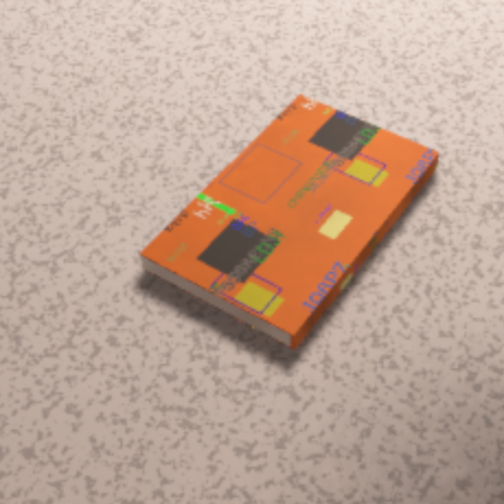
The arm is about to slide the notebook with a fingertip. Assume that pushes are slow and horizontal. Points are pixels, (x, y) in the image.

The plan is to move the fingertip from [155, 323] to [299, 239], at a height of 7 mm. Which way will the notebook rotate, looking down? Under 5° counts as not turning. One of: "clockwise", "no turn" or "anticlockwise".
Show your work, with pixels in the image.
In the image, it goes mostly right.
The center of mass is at [297, 207].
The push's line passes below the center of mass.
Pushing right, below the center of mass, turns it counterclockwise.
Answer: anticlockwise
